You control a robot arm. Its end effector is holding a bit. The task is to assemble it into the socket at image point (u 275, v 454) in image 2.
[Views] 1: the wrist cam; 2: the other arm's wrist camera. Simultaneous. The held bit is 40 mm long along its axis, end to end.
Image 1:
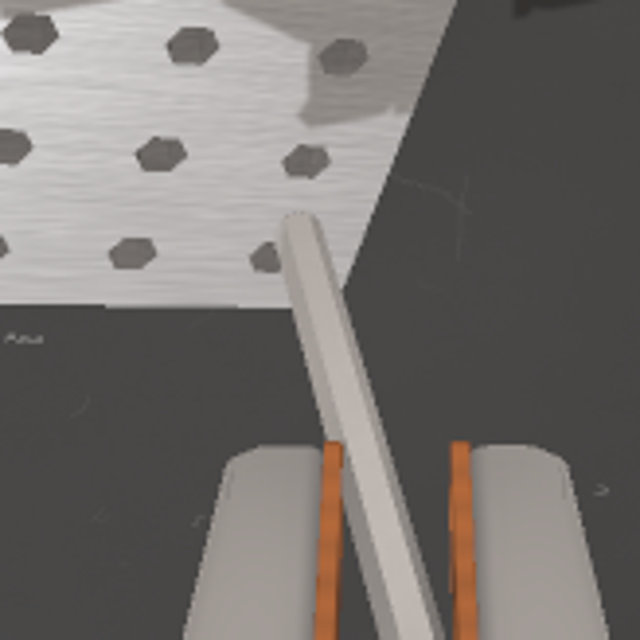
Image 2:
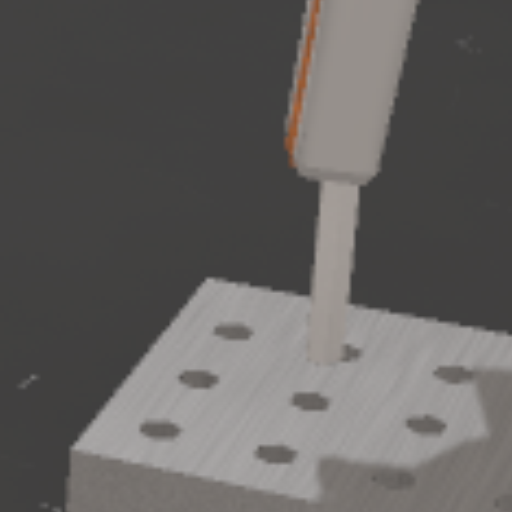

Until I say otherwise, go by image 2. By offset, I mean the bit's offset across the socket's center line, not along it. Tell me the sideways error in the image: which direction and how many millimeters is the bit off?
Right, 3.5 mm
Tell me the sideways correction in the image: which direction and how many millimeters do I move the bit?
Left, 3.5 mm
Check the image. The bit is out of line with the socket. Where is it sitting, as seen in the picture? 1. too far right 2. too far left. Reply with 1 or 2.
1
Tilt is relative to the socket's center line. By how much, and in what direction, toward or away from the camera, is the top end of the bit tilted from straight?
4° toward the camera
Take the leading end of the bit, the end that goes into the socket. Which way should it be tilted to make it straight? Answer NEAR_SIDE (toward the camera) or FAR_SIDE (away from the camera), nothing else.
NEAR_SIDE
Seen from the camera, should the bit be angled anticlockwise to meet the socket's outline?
No
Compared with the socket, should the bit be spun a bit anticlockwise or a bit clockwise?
clockwise
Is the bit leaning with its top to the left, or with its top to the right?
Top to the left
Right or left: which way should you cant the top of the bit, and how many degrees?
Right, 3 degrees
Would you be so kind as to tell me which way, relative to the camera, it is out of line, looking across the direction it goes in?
Away from the camera
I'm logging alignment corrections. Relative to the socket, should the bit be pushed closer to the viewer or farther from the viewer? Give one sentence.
It should be pushed closer to the viewer.
